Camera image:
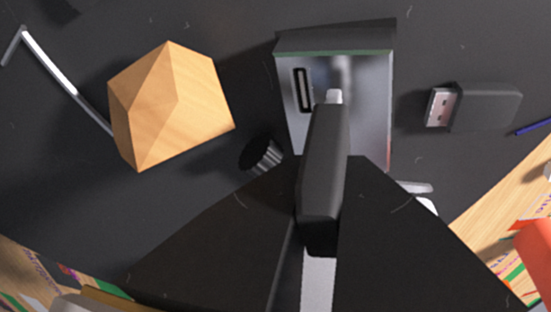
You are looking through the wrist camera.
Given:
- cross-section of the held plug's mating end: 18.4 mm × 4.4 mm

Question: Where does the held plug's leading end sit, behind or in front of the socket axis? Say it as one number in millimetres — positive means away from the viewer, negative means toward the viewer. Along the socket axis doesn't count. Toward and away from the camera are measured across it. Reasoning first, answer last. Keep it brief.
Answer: Tip at (335, 112), socket at (302, 91)
Gap along the axis ≈ 6.7 mm
Pushed straight in, it lands at (337, 100)
Its miss has a component of 1.7 px away from the viewer
Scale that way ≈ 2.41 px/mm
Offset = 1.7 / 2.41 = 0.7 mm
So: 0.7
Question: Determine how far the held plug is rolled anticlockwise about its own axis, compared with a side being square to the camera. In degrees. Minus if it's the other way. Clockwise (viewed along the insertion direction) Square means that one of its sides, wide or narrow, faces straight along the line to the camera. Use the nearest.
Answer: 10
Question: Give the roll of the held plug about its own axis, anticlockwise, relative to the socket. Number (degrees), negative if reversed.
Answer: -1
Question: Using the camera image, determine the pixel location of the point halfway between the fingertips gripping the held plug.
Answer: (329, 162)
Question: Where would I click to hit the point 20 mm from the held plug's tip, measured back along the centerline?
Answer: (330, 155)
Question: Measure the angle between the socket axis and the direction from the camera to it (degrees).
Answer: 35 degrees
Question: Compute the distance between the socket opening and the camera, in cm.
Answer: 11.3 cm
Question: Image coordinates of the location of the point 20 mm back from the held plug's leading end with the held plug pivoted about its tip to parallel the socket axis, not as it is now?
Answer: (330, 156)
